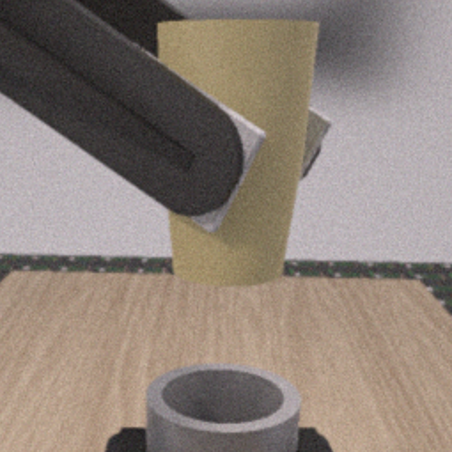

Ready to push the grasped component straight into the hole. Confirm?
Yes. It's lined up and straight, so slide it straight in.

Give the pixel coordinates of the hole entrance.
(222, 394)

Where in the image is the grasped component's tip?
(227, 270)

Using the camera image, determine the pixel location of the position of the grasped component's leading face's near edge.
(226, 286)

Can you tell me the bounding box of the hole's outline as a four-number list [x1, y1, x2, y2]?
[162, 369, 284, 423]

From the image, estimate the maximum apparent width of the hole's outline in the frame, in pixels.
122 px

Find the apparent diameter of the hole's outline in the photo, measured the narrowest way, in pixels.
54 px

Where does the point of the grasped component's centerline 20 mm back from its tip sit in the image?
(231, 167)

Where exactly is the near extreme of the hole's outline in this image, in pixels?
(221, 423)

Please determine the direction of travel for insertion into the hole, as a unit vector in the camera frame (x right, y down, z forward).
[0.00, 0.91, 0.42]

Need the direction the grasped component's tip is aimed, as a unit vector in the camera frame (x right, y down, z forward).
[0.00, 0.91, 0.42]

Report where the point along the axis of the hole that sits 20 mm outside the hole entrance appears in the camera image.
(226, 307)

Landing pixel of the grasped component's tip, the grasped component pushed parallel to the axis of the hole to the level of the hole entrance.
(222, 394)

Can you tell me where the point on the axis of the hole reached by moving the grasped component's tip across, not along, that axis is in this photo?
(227, 270)
